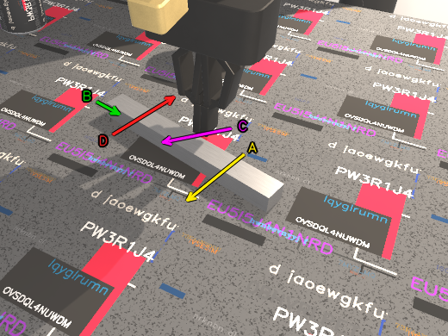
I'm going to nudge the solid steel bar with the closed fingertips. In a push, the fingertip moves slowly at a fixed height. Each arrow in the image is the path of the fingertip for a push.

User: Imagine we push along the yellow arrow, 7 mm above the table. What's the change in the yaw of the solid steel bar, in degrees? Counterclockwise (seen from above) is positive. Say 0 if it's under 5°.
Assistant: -37

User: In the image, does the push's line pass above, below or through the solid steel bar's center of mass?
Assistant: Below it

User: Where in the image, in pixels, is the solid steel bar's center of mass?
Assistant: (186, 146)
